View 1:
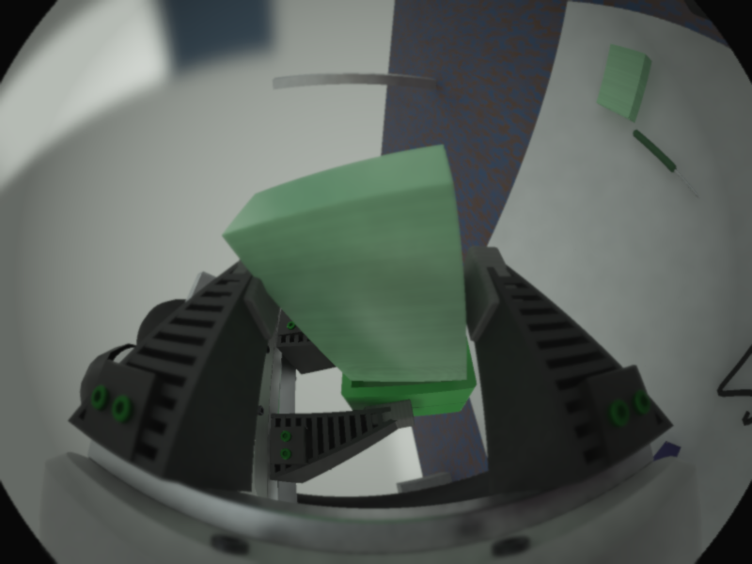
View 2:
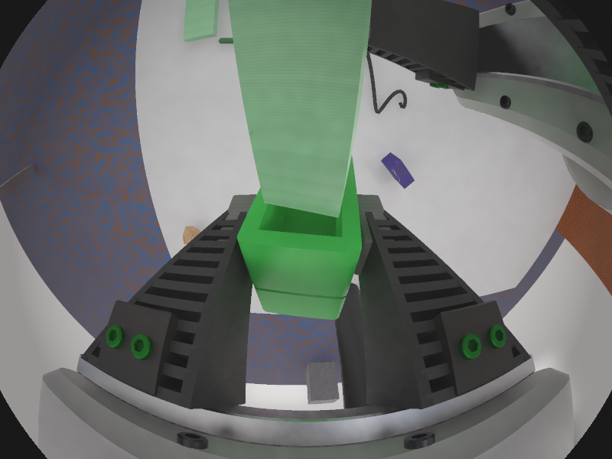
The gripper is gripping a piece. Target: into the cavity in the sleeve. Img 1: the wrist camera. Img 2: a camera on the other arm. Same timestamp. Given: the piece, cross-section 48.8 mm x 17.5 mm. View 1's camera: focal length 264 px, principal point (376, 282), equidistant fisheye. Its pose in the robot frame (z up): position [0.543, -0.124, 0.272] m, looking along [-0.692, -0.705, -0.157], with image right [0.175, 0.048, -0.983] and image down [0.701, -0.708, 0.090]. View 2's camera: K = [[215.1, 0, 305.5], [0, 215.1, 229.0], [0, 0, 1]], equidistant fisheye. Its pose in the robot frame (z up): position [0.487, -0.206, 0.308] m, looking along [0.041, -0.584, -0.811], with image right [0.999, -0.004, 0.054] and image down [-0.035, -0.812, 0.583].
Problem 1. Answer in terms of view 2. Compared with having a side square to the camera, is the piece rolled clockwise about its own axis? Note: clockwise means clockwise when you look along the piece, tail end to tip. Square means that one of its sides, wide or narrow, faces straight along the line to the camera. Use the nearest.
yes
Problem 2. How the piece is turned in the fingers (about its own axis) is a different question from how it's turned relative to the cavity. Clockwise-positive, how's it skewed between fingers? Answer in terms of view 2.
+8.1°
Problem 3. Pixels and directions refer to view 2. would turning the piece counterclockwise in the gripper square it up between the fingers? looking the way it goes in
yes
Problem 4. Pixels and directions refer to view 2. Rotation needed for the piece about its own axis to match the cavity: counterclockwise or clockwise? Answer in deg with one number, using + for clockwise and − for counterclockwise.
-8.2
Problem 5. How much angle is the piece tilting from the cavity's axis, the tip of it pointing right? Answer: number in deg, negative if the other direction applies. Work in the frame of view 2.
0.1
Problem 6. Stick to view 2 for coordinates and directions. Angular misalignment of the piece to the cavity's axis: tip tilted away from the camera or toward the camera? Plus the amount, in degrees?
10.6° away
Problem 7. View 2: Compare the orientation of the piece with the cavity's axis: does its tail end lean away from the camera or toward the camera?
toward
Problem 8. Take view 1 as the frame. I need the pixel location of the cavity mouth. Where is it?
(407, 364)
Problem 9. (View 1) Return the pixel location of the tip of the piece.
(407, 362)
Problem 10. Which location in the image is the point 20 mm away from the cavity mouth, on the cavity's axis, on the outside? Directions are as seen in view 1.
(407, 343)
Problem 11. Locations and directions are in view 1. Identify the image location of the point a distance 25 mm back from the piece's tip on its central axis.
(393, 333)
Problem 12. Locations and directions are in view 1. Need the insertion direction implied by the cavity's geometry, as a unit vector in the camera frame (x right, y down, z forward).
[0.11, 0.68, 0.72]
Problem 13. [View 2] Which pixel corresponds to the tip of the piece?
(322, 150)
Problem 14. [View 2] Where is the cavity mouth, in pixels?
(310, 176)
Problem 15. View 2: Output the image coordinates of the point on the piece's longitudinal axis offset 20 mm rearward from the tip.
(325, 87)
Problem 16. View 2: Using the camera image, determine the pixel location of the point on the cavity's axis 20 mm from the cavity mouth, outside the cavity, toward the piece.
(311, 117)
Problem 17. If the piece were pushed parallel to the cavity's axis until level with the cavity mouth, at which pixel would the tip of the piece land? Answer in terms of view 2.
(321, 177)
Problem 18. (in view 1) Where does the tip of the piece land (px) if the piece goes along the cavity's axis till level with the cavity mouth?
(407, 371)
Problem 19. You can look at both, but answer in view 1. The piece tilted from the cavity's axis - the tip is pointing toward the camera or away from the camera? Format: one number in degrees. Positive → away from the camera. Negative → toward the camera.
1.0
